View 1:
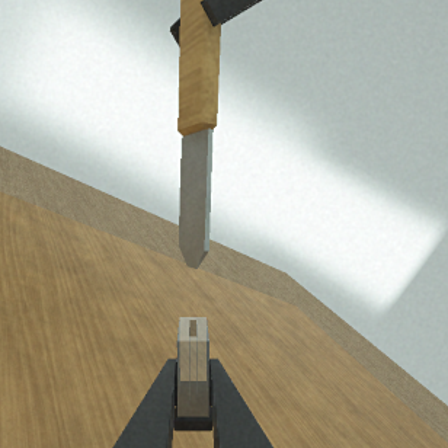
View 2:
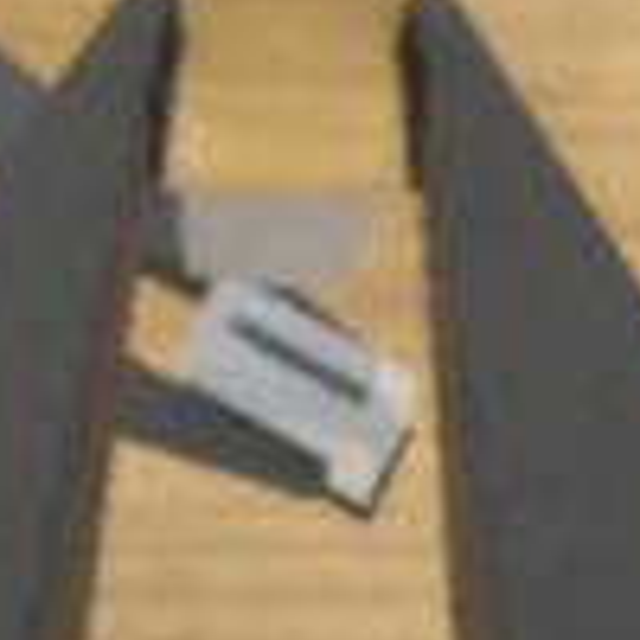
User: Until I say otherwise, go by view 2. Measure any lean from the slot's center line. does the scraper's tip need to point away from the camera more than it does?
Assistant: no

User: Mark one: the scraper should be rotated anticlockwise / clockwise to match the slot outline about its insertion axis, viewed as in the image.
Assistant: clockwise

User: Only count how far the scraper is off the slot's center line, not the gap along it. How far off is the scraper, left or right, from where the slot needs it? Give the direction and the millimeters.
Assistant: 5.2 mm left

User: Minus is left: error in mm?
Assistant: -5.2 mm

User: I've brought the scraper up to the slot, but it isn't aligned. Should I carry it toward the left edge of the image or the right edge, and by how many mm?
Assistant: The right edge, 5.2 mm

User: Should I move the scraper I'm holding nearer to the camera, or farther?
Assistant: I should move it nearer.
